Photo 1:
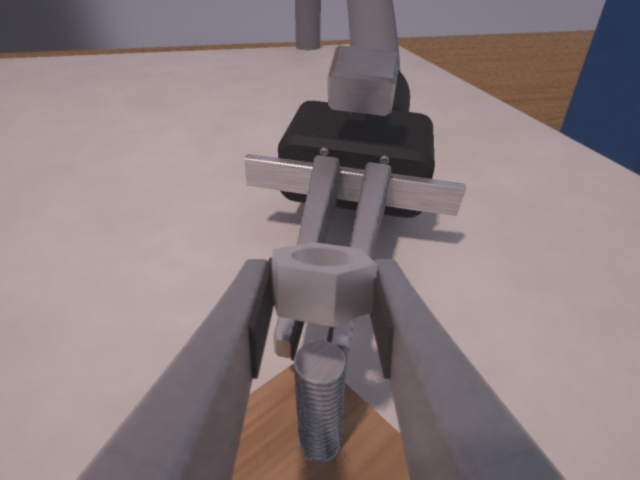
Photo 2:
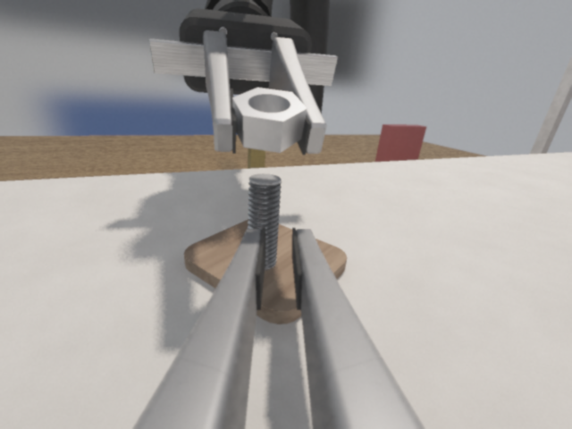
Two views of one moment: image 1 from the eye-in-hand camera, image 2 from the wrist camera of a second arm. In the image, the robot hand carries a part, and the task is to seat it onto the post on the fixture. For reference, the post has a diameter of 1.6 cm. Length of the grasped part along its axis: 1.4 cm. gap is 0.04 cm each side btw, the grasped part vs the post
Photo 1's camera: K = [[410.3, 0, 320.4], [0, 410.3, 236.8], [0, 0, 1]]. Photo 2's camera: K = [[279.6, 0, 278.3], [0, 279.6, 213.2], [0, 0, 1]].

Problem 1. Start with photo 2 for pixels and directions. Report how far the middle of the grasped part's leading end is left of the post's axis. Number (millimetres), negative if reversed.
-0.4

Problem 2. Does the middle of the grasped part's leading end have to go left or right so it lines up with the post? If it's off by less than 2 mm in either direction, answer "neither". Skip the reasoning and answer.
neither

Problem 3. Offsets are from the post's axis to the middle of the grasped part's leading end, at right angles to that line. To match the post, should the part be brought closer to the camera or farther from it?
Farther

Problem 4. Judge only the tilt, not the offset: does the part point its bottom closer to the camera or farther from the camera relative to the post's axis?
Farther

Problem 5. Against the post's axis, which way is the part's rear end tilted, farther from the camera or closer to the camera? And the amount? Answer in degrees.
22° closer
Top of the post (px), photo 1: (319,359)
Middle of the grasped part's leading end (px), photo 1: (320,303)
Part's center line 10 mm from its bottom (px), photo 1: (322,269)
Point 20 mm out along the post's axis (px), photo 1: (319,312)
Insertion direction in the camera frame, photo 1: [0.00, 0.81, 0.58]
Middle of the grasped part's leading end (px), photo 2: (267,134)
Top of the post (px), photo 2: (265,178)
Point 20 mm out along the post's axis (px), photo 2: (267,133)
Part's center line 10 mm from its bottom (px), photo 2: (269,111)
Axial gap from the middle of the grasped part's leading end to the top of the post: 20.4 mm
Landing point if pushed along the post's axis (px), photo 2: (266,179)
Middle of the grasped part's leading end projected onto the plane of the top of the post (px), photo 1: (320,351)
